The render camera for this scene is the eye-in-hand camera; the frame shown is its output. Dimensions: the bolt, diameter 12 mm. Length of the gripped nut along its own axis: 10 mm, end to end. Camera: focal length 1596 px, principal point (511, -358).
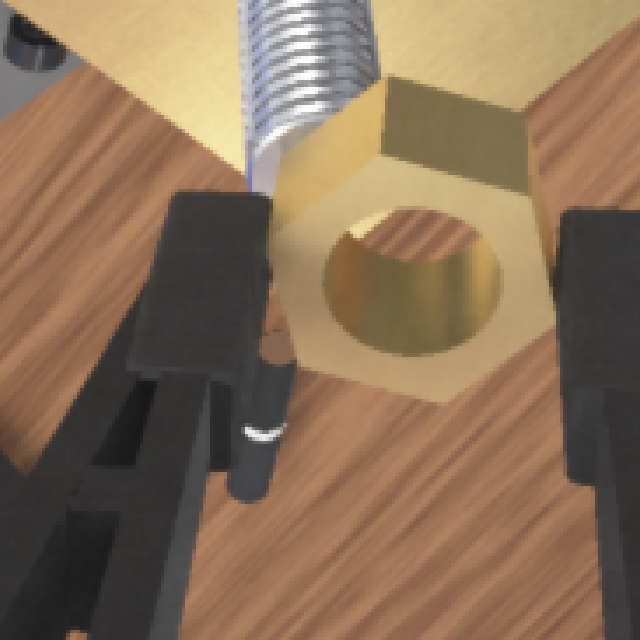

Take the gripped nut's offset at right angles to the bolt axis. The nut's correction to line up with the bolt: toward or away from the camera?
Toward

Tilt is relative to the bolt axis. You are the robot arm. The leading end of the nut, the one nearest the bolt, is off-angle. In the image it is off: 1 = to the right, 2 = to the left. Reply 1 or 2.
1

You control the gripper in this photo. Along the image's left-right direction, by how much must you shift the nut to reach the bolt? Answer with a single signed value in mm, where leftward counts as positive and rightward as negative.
+7.2 mm

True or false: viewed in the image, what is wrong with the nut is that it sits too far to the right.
True

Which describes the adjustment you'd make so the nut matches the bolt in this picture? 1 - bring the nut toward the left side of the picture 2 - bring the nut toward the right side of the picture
1

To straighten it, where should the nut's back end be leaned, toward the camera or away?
It should be leaned away from the camera.
